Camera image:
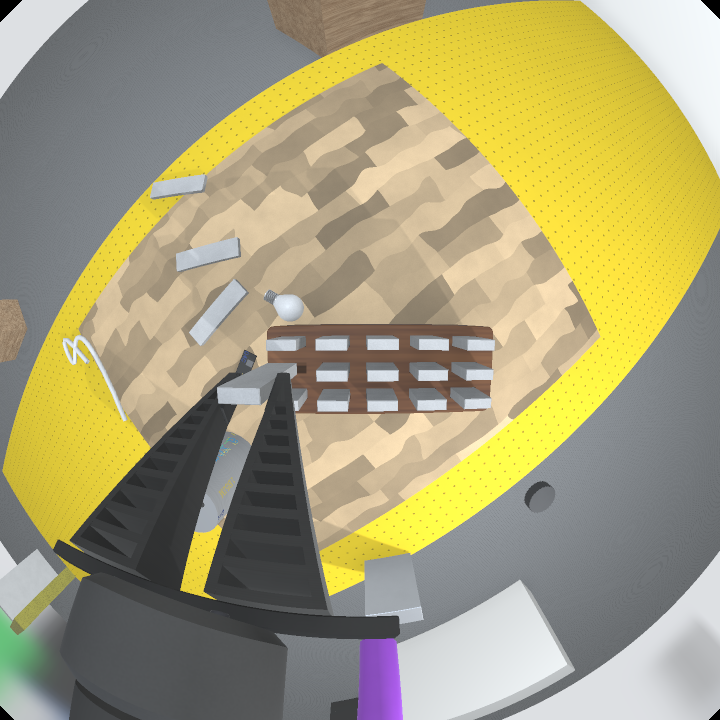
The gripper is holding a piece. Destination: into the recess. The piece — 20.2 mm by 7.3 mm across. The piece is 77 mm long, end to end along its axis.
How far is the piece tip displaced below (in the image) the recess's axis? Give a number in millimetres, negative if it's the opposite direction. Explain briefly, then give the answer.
Leading end at [282, 368], recess at [293, 368]
Gap along the axis ≈ 32.9 mm
Pushed straight in, it lands at [292, 361]
Its miss has a component of 6.1 px toward the top of the picture
Scale that way ≈ 1.3 px/mm
Offset = 6.1 / 1.3 = 4.7 mm
Answer: -4.7
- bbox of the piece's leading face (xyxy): [267, 363, 296, 373]
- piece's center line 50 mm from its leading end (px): [257, 383]
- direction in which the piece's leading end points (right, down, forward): [0.00, -0.14, 0.99]
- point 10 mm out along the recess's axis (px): [290, 370]
